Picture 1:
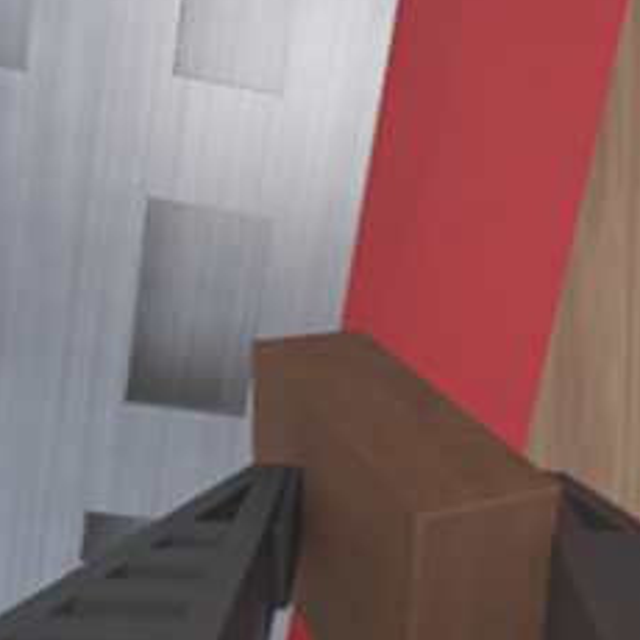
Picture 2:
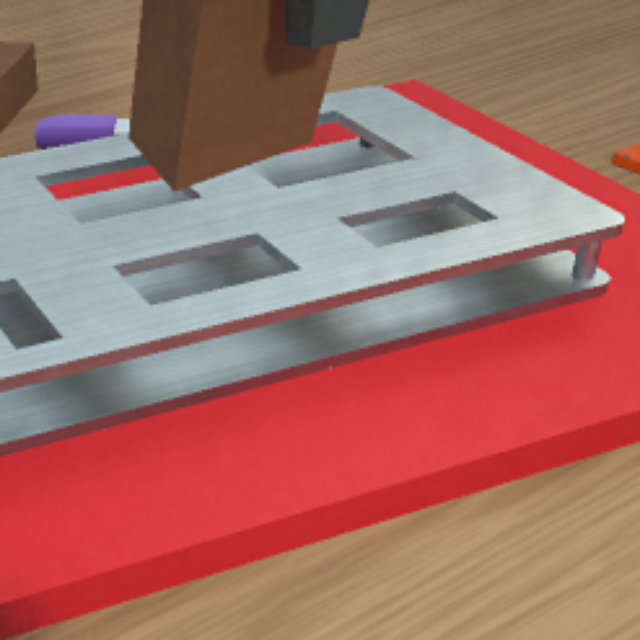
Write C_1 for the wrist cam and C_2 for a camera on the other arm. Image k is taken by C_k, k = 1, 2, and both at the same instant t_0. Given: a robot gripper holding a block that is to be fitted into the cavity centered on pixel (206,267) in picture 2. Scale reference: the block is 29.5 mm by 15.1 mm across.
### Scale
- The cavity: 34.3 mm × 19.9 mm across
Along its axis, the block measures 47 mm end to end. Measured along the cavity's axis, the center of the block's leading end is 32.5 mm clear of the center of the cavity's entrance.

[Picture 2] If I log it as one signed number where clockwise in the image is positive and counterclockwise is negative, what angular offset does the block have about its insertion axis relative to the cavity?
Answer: -9°
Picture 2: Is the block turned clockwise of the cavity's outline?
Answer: No.
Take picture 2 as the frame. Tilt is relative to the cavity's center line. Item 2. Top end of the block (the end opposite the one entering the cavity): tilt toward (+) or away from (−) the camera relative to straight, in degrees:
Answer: 18°
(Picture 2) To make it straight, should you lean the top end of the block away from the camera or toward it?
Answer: away
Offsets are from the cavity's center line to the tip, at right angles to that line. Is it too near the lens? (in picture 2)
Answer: Yes
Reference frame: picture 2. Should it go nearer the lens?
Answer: No
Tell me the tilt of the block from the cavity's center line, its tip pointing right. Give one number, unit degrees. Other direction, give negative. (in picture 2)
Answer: -8
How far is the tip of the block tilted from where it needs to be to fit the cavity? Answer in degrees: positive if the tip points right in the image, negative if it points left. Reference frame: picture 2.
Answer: -8°
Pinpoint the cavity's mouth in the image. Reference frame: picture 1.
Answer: [198, 311]
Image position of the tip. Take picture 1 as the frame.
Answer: [305, 436]
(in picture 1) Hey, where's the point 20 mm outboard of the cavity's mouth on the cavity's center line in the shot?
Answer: [185, 347]
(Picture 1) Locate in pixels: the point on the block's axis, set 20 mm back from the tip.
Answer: [365, 505]
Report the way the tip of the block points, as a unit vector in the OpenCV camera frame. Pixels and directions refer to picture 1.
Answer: [-0.45, -0.32, 0.84]
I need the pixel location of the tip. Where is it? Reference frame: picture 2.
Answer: [220, 142]
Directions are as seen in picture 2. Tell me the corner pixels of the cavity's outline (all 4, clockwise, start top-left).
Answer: [112, 266], [257, 233], [302, 269], [150, 305]
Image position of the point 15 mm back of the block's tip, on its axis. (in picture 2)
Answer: [234, 66]
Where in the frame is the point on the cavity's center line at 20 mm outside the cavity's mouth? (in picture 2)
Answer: [206, 171]
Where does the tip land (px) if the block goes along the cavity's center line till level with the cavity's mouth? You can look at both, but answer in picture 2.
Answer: [218, 310]
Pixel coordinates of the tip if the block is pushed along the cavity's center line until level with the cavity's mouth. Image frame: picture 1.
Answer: [302, 362]
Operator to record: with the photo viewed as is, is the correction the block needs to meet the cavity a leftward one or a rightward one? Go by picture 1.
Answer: Leftward
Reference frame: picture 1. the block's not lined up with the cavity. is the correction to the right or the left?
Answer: to the left
